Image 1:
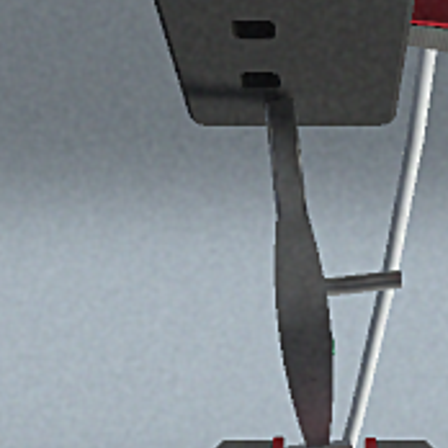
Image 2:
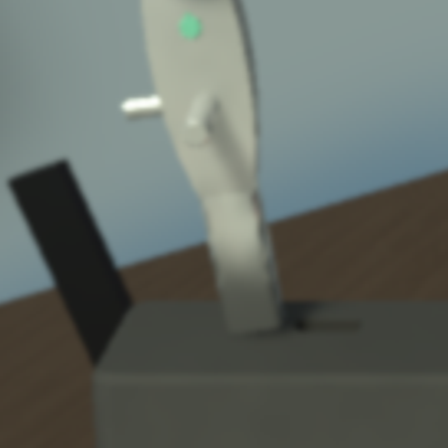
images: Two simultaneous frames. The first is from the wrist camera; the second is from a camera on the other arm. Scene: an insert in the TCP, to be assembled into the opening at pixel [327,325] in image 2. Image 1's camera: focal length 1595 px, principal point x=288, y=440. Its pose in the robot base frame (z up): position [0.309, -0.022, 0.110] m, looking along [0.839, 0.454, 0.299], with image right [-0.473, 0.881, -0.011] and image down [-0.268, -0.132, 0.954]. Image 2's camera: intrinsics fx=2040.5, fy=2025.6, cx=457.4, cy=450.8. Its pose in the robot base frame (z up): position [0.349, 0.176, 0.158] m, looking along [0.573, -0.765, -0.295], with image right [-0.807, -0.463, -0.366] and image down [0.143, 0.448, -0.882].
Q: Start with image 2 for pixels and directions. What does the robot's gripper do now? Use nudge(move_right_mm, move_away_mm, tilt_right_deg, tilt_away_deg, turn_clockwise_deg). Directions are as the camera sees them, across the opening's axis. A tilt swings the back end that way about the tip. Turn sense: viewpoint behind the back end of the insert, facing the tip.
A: nudge(5.7, 1.3, 9, 6, 0)

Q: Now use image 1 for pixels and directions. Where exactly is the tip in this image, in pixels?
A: x=279, y=102

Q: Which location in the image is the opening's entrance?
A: x=259, y=80

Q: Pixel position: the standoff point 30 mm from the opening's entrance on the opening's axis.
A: x=257, y=386

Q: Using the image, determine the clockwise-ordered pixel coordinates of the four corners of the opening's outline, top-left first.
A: x=238, y=72, x=278, y=72, x=279, y=88, x=241, y=88

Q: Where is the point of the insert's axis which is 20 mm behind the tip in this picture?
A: x=301, y=300

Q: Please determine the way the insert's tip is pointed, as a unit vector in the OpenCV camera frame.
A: [-0.11, -0.99, -0.07]

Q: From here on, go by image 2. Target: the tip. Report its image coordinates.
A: x=256, y=324

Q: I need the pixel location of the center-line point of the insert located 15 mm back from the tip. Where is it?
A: x=220, y=144

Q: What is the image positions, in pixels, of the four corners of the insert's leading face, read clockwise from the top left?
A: x=230, y=320, x=285, y=313, x=282, y=328, x=226, y=335

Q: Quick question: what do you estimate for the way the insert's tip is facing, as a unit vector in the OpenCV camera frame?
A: [0.14, 0.89, 0.43]

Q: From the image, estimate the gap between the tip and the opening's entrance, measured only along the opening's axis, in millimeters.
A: 1

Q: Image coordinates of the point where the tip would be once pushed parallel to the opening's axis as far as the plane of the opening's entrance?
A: x=256, y=331

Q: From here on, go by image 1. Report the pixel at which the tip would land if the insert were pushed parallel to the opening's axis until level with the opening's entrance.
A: x=279, y=97

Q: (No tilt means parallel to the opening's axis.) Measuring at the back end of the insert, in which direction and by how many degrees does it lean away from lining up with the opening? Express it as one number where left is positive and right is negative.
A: -7°

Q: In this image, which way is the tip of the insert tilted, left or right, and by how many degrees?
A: Left, 7 degrees
